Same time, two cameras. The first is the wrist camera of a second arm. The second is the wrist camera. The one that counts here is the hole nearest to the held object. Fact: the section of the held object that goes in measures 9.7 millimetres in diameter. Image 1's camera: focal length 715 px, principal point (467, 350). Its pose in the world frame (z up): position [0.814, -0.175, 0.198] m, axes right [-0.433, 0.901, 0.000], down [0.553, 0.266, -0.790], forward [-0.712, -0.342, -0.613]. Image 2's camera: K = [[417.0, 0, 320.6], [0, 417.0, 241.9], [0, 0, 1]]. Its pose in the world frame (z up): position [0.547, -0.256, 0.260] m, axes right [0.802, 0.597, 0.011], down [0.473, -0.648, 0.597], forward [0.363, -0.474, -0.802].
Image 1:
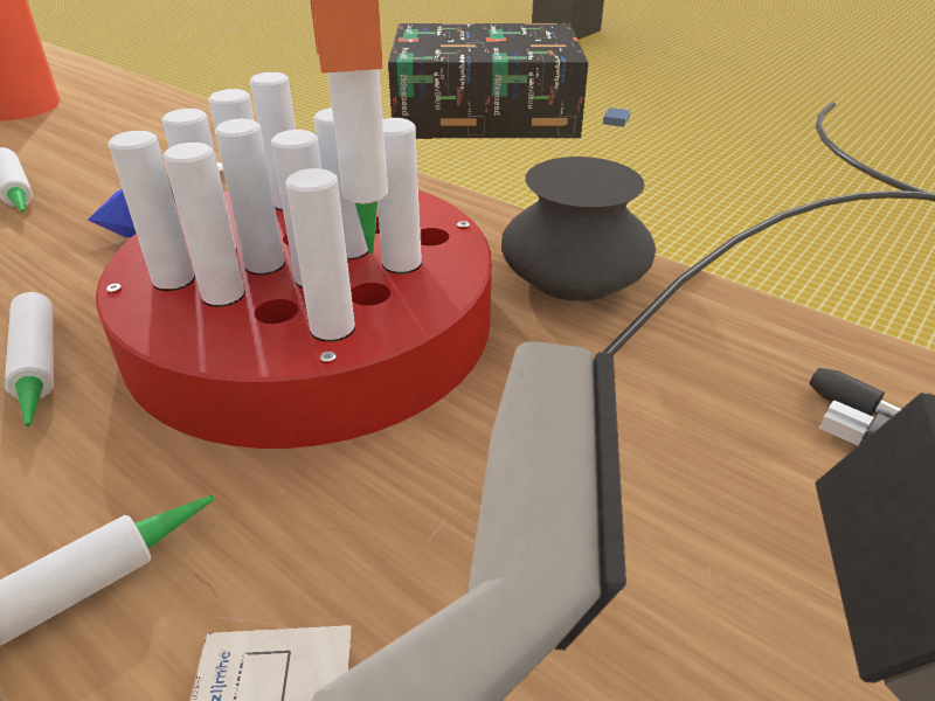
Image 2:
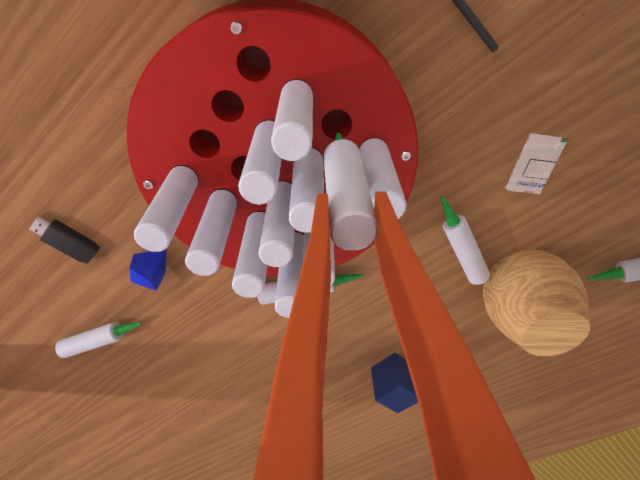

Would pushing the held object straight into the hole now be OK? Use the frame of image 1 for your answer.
Yes. It's lined up and straight, so guide it straight in.

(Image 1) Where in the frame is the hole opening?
(369, 293)

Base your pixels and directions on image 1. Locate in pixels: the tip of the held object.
(371, 252)

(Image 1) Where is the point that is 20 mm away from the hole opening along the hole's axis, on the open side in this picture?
(365, 251)

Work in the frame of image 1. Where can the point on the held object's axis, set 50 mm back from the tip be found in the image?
(359, 130)

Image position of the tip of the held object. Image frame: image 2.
(338, 134)

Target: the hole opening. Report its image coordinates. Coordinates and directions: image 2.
(336, 124)

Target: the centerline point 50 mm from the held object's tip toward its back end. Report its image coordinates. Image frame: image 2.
(345, 181)

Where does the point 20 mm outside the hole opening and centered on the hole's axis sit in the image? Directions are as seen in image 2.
(338, 139)

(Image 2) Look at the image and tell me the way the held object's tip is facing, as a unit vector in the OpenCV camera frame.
[-0.03, -0.60, 0.80]

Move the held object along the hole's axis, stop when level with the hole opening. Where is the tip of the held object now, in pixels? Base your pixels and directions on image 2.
(336, 120)

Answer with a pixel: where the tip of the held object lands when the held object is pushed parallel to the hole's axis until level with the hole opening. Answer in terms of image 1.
(375, 293)

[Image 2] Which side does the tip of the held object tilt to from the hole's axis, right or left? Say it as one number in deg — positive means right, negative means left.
-1
